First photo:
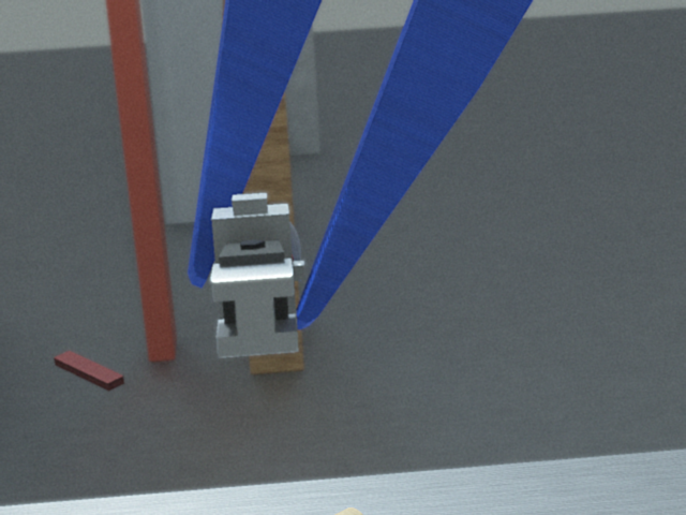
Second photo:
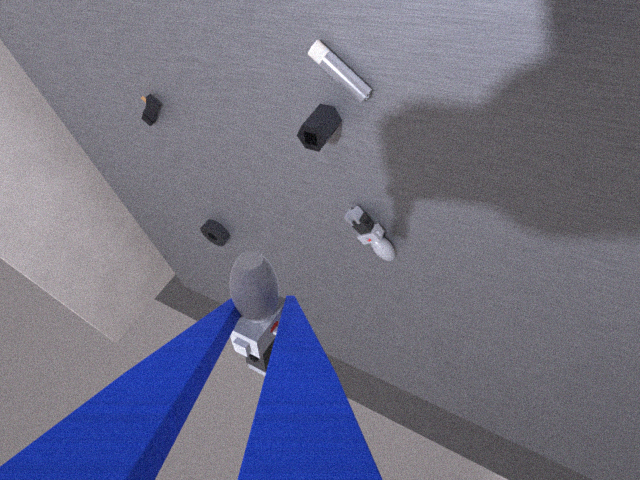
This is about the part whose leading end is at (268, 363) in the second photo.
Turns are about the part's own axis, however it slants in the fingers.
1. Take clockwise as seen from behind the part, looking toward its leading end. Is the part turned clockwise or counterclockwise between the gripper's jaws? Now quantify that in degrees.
Clockwise, 28 deg
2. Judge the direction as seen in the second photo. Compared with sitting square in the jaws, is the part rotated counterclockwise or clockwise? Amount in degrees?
Clockwise, 28 deg
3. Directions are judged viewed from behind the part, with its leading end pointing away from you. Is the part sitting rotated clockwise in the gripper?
Yes
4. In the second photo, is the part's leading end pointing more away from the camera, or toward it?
Away
